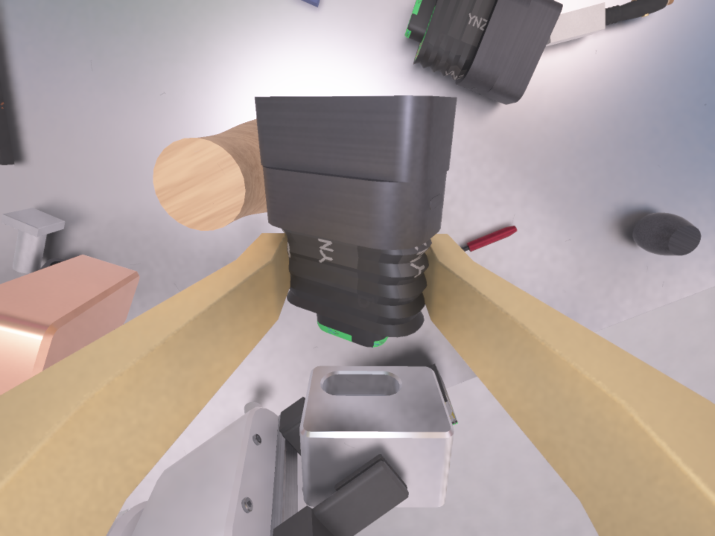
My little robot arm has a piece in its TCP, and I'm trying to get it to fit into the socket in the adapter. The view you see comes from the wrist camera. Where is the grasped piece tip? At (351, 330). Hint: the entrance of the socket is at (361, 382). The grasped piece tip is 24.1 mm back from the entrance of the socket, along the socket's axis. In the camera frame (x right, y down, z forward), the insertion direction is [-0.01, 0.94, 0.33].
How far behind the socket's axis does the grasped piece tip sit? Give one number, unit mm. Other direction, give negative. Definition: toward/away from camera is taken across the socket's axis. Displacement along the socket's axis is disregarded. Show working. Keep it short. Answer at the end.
Tip at (351, 330), socket at (361, 382)
Gap along the axis ≈ 24.1 mm
Pushed straight in, it lands at (351, 381)
Its miss has a component of 0.9 px away from the viewer
Scale that way ≈ 1.52 px/mm
Offset = 0.9 / 1.52 = 0.6 mm
=> 0.6
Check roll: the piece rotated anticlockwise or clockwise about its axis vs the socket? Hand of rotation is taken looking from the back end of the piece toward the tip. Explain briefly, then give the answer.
Across its tip, its midline runs from (322, 320) to (384, 342)
Matched to the socket, that would run from (315, 330) to (388, 331)
So it's rolled about 31° clockwise
=> Clockwise
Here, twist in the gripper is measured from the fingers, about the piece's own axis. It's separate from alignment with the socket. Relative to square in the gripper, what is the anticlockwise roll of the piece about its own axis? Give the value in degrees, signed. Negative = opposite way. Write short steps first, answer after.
Across its tip, its midline runs from (322, 320) to (384, 342)
Square in the fingers, that would run from (315, 330) to (388, 331)
So it's rolled about 31° clockwise
=> -31
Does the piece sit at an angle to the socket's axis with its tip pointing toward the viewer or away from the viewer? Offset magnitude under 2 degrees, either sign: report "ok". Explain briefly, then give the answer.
Tip at (351, 330)
50 mm back along its center line: (352, 207)
If it were straight, that would be at (352, 205)
The difference has a component of 2.2 px toward the viewer
At about 0.5 px/mm, that's 2.2 / 0.5 = 4.4 mm
Its back end leans asin(4.4 / 50) = 5° that way, so its tip points away from the viewer
=> Away
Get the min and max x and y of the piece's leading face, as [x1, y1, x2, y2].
[319, 316, 386, 347]
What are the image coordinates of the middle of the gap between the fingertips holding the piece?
(354, 260)
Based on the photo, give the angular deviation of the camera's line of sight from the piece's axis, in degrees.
55
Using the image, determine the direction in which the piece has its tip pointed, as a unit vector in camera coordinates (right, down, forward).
[-0.01, 0.91, 0.41]
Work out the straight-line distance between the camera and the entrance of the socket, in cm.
15.7 cm
